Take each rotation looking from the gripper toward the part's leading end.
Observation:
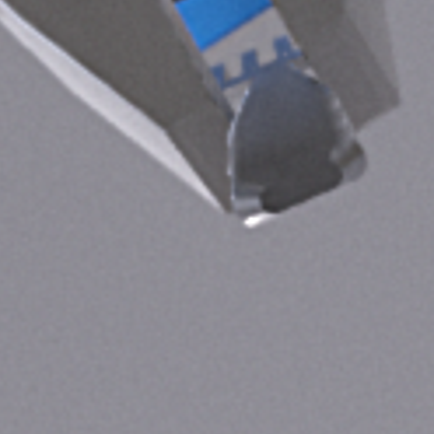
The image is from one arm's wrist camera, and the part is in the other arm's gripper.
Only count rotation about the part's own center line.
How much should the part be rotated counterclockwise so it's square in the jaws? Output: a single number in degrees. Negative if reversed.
-8.6
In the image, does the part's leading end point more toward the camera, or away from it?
toward
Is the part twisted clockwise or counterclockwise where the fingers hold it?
counterclockwise
